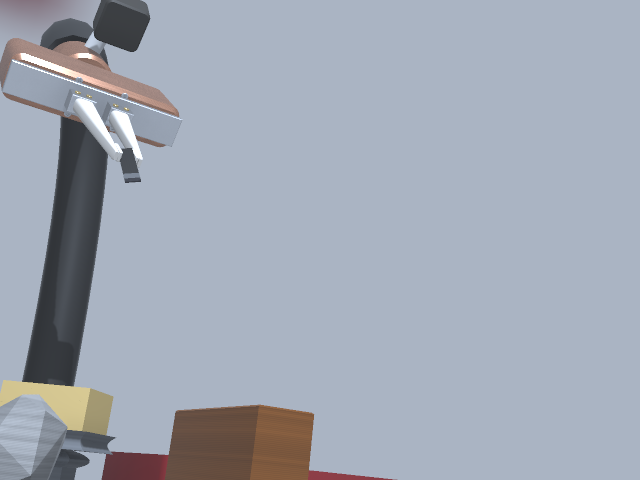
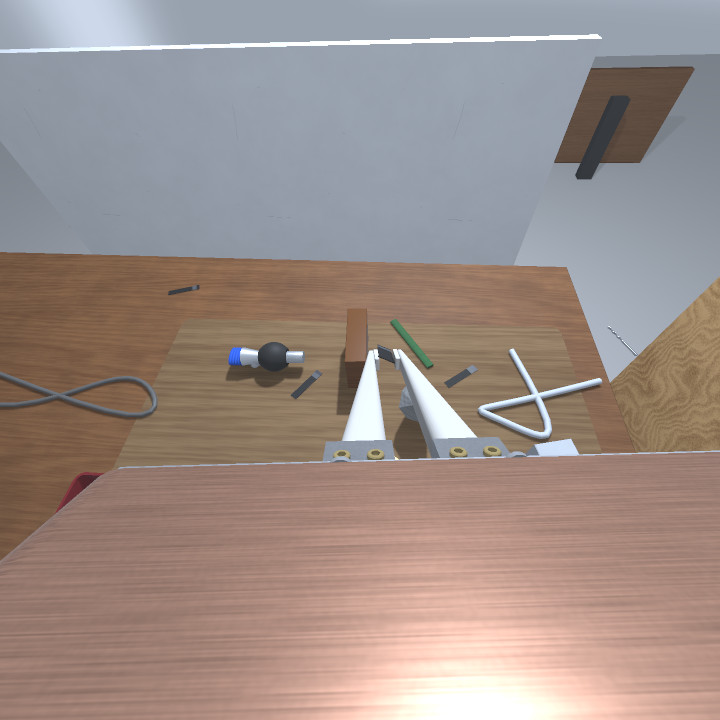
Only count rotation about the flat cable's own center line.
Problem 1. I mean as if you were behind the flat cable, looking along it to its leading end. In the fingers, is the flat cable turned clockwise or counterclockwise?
clockwise
